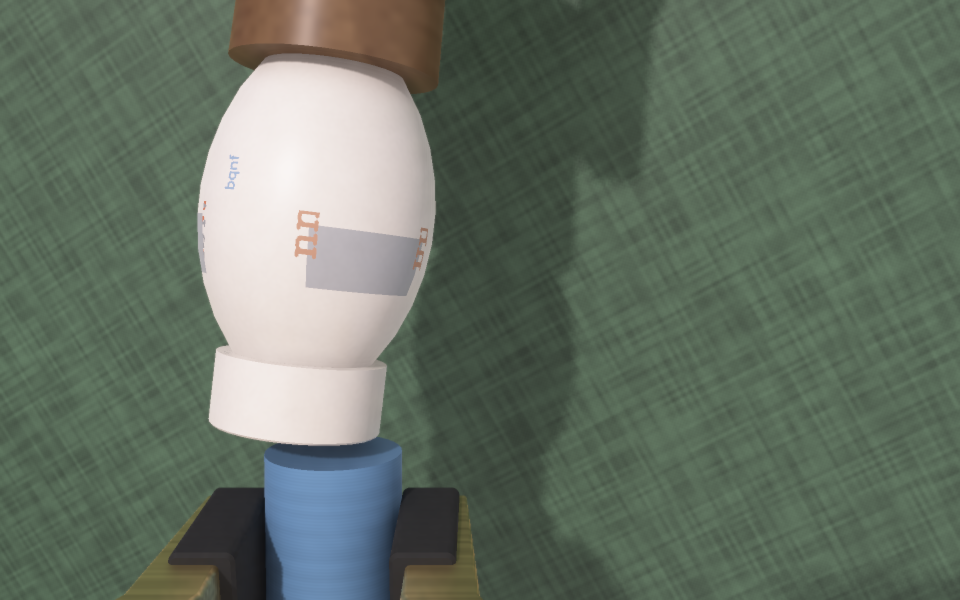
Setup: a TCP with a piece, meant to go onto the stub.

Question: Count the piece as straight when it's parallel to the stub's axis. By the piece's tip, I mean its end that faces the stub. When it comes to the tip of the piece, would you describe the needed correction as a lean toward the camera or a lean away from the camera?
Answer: Away

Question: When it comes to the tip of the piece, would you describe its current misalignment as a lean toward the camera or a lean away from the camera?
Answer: Toward
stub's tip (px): [333, 450]
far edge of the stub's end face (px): [332, 433]
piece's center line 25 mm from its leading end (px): [314, 255]
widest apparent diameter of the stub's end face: 137 px
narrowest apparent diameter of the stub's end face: 37 px
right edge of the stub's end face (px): [401, 448]
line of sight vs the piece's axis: 79°
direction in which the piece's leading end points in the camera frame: [-0.12, 0.99, 0.04]
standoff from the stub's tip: 3.6 mm
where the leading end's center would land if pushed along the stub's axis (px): [295, 451]
